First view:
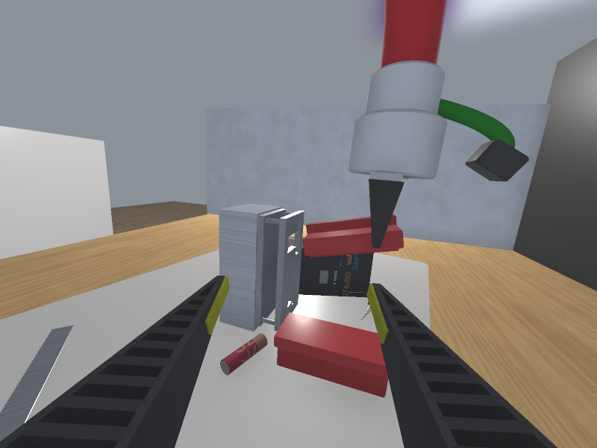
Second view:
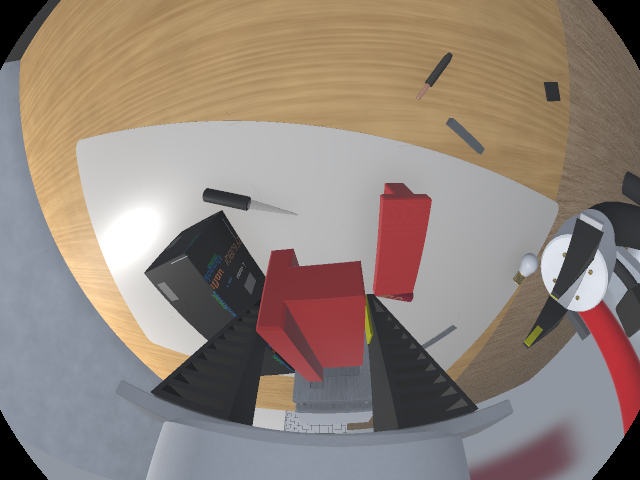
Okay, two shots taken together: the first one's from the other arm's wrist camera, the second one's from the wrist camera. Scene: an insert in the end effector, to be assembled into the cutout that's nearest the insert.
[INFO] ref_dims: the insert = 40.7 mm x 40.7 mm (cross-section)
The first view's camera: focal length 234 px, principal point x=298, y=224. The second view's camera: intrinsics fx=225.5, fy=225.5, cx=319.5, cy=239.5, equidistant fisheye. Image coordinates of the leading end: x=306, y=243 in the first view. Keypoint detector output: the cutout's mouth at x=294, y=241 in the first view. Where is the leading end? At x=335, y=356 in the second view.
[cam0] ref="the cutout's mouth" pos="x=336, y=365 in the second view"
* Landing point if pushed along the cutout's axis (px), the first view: x=294, y=241
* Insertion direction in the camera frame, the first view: [-0.95, -0.12, 0.30]
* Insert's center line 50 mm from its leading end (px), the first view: x=349, y=239
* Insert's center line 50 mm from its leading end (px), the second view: x=327, y=332

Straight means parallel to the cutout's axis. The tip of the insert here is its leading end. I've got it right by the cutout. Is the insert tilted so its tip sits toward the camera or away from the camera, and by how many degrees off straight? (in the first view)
Tip toward the camera, 2.3°
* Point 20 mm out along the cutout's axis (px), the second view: x=336, y=353
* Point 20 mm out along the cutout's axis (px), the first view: x=310, y=243

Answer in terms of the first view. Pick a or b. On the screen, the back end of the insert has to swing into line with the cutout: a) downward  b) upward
a

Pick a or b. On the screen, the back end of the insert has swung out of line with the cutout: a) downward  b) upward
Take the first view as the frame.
b
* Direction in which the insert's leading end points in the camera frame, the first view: [-0.97, 0.11, 0.23]
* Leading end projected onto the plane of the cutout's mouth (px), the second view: x=335, y=364

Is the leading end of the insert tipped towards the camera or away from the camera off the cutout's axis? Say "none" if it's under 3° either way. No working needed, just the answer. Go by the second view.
Away

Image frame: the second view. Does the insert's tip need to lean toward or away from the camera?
It needs to lean toward the camera.

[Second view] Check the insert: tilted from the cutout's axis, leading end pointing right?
Yes

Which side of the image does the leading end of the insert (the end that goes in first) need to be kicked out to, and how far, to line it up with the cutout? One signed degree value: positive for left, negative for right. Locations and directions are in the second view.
5.5°
